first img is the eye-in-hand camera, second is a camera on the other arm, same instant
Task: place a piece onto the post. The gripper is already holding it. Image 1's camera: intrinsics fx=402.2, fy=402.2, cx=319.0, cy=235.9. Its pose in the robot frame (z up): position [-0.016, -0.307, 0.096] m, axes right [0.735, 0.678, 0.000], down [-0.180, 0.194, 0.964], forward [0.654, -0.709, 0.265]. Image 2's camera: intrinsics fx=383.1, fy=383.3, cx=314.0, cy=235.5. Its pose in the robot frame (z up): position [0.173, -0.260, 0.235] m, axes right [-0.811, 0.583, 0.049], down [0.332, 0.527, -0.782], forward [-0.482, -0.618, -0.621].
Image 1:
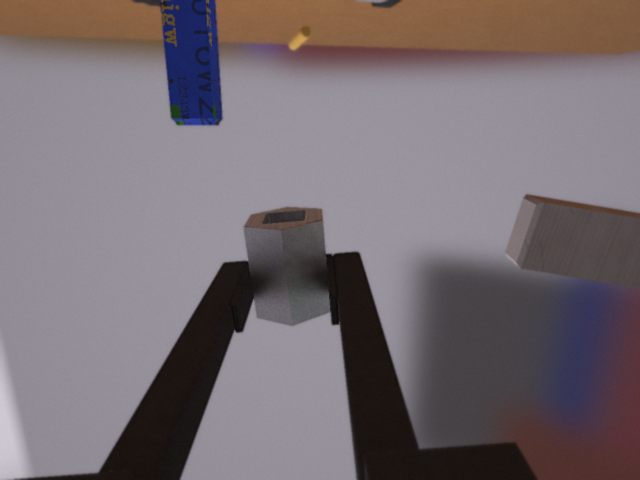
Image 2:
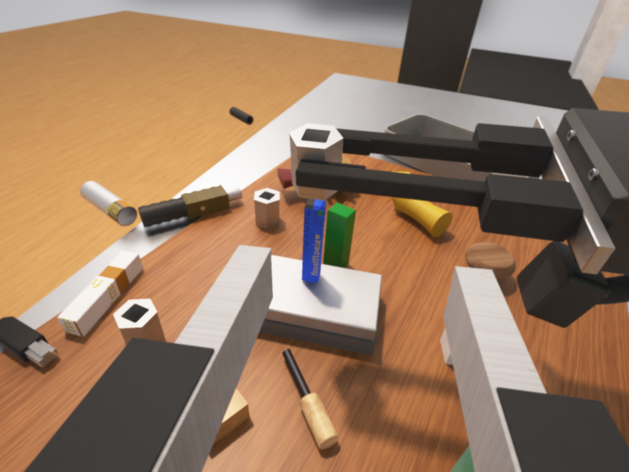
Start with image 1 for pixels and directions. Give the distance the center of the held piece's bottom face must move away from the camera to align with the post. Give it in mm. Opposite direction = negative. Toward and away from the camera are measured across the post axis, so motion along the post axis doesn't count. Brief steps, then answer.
Image 1: leading end at (284, 216), post at (198, 125)
Image 2: leading end at (316, 186), post at (315, 201)
Let g be the gap along the axis, d the offset away from image 1's camera, and s the offset to the right in image 1
s ≈ 24.9 mm
In image 1 it looks 27.7 mm out along the axis: 1.0 g = 27.7
In image 2 it looks -0.2 mm across the axis (right is positive): -0.94 d - 0.35 s = -0.2
Solving: g = 27.7 mm, d = -9.1 mm
=> 9.1
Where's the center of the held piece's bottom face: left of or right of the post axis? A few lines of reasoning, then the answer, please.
Leading end at (284, 216), post at (198, 125)
Gap along the axis ≈ 27.7 mm
Pushed straight on, it lands at (282, 125)
Its miss has a component of 83.8 px right
Scale that way ≈ 3.37 px/mm
Offset = 83.8 / 3.37 = 24.9 mm
=> right
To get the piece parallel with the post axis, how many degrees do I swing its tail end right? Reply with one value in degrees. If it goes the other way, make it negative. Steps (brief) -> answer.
Leading end at (284, 216)
30 mm back along its center line: (294, 302)
If it were straight, that would be at (286, 304)
The difference has a component of 8.0 px right
At about 2.97 px/mm, that's 8.0 / 2.97 = 2.7 mm
Its tail end leans asin(2.7 / 30) = 5° that way, so its leading end points left
=> -5
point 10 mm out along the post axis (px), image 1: (201, 158)
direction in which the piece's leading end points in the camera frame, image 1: [-0.08, -0.95, -0.30]
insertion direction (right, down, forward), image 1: [0.00, -0.96, -0.26]
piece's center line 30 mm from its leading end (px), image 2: (315, 137)
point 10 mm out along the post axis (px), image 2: (316, 188)
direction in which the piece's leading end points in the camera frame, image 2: [0.01, 0.74, 0.68]
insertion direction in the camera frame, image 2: [-0.05, 0.78, 0.62]
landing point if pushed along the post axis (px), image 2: (313, 226)
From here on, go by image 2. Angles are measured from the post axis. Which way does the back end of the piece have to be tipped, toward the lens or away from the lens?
Away from the lens
